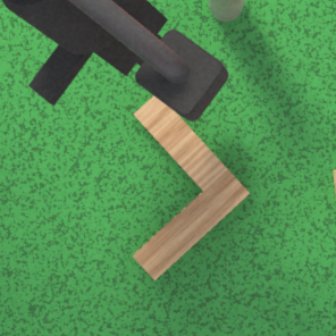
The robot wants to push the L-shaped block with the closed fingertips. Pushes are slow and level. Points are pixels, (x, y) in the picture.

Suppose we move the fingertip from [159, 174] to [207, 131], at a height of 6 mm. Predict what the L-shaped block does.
It slides, and turns clockwise by about 30° (seen from above).
